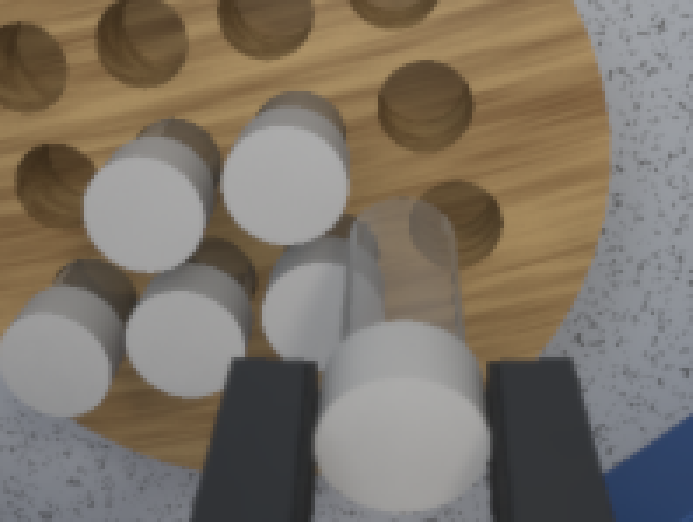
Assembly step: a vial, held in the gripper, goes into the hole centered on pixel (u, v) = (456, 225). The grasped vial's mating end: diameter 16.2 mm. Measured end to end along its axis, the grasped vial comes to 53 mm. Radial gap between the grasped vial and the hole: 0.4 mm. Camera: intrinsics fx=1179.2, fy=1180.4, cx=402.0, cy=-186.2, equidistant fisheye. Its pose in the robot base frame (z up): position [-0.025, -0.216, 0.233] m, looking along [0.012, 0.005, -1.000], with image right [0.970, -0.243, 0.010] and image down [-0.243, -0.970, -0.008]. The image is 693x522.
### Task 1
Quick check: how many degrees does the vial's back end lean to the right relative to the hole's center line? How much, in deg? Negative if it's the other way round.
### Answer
-1

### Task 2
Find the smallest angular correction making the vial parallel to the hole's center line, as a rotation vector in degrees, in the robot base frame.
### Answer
[-6, 2, 0]

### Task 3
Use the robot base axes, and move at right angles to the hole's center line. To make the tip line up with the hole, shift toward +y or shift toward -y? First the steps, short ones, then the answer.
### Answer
Move to the right ≈ 9.0 mm, along [0.99, -0.15, 0.00]
Move further from the camera ≈ 10.2 mm, along [-0.15, -0.99, 0.00]
y: 9.0 × -0.15 + 10.2 × -0.99 = -11.4 mm
=> -y

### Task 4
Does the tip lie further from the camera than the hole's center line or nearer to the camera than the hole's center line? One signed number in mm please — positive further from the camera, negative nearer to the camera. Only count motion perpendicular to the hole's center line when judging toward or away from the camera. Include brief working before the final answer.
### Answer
Tip at x=402, y=242, hole at x=456, y=225
Gap along the axis ≈ 33.9 mm
Pushed straight in, it lands at x=400, y=177
Its miss has a component of 53.3 px nearer to the camera
Scale that way ≈ 5.22 px/mm
Offset = 53.3 / 5.22 = 10.2 mm
=> -10.2

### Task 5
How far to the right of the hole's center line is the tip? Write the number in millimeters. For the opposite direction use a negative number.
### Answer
-9.0

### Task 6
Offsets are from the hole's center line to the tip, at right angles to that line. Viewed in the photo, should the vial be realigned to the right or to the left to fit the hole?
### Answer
Right

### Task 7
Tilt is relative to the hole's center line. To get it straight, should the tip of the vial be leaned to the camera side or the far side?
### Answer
Lean it 6° to the far side.

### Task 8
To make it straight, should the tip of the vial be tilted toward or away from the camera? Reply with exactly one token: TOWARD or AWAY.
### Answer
AWAY

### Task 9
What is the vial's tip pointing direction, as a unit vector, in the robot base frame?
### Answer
[0.04, 0.10, -0.99]

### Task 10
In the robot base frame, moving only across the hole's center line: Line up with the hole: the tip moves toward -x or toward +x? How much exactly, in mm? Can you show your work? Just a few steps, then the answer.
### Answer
Move to the right ≈ 9.0 mm, along [0.99, -0.15, 0.00]
Move further from the camera ≈ 10.2 mm, along [-0.15, -0.99, 0.00]
x: 9.0 × 0.99 + 10.2 × -0.15 = 7.4 mm
=> +x, 7.4 mm

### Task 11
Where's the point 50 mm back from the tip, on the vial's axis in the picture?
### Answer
x=402, y=435

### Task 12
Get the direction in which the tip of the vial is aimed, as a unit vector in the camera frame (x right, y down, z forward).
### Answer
[0.00, -0.10, 0.99]
